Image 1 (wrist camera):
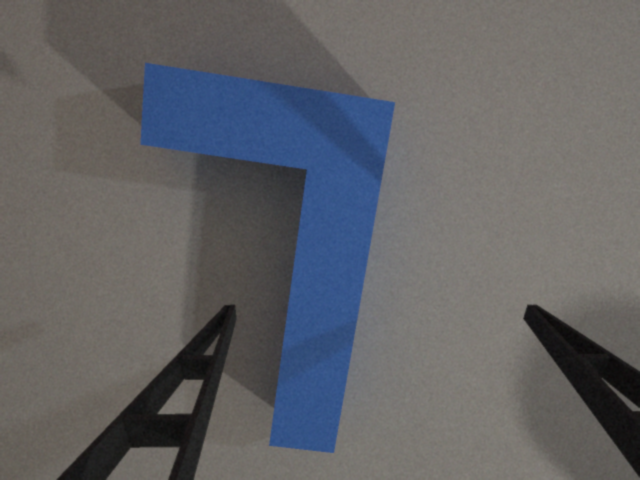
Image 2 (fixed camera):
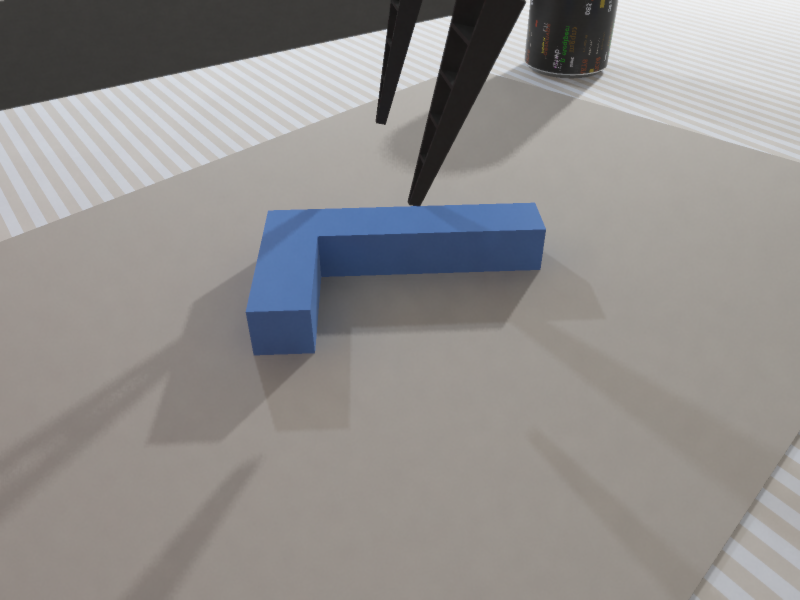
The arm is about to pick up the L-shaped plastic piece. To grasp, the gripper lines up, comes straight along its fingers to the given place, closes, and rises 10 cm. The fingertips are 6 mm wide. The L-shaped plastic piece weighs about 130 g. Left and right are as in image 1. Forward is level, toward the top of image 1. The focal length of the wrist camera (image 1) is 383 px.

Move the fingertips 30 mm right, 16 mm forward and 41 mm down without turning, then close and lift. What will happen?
A finger hits the L-shaped plastic piece on the way in.
